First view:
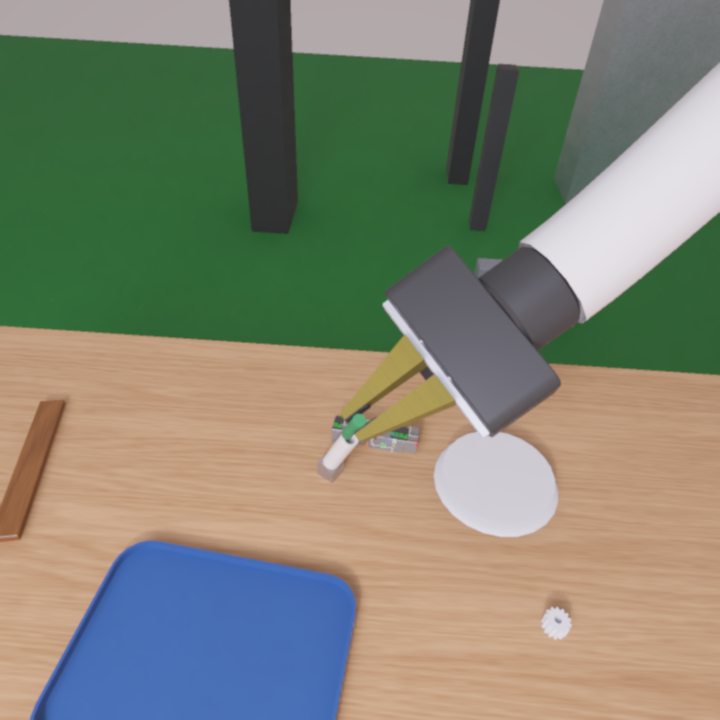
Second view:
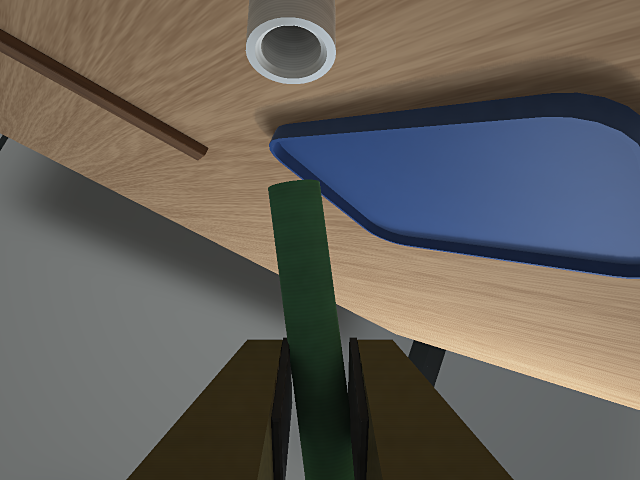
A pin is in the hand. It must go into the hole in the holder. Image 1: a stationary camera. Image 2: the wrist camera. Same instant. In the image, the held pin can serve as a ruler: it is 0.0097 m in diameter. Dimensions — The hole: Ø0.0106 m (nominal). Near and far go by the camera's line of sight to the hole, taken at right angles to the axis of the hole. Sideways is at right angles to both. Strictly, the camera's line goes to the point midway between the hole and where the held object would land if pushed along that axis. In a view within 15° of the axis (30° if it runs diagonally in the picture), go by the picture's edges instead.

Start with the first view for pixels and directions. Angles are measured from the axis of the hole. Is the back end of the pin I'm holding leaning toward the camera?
Yes.
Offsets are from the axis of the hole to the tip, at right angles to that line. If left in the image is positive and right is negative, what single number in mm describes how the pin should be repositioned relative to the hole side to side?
-4.0 mm
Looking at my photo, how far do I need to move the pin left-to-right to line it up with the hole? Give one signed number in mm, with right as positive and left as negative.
+4.0 mm
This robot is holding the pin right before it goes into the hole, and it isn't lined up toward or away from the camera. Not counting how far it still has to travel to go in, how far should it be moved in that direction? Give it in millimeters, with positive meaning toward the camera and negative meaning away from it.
-11.3 mm
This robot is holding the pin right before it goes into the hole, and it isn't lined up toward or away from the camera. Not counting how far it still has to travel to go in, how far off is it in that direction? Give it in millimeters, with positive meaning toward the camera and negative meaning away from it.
+11.3 mm
